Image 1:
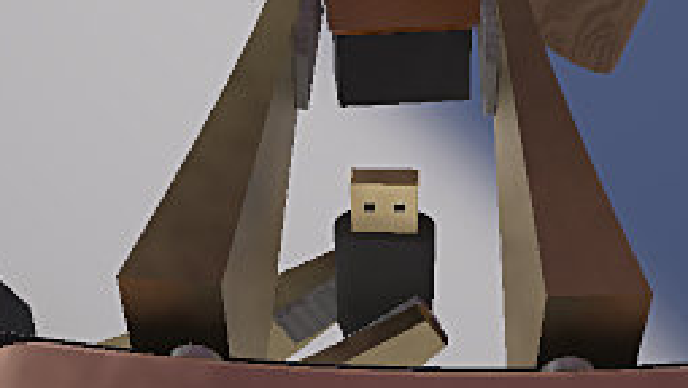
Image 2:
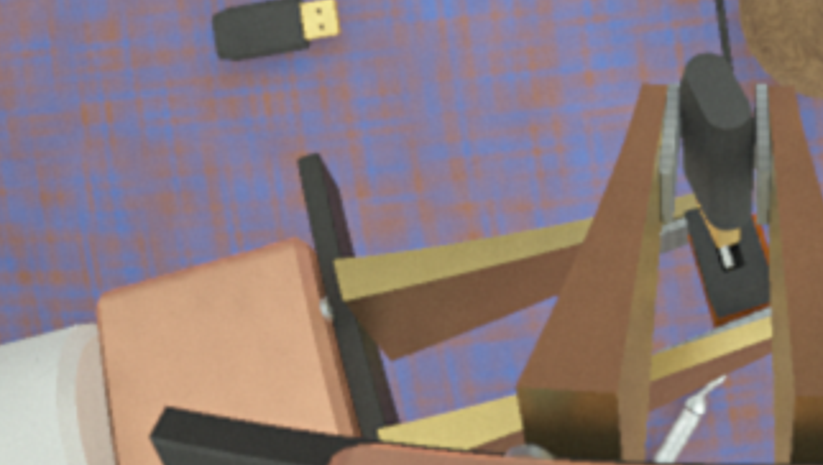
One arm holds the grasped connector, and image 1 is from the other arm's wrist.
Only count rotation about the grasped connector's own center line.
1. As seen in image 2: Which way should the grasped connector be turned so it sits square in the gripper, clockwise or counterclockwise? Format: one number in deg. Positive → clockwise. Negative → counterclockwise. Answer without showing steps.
+24
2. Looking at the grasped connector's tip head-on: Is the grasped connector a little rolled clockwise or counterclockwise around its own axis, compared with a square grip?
clockwise
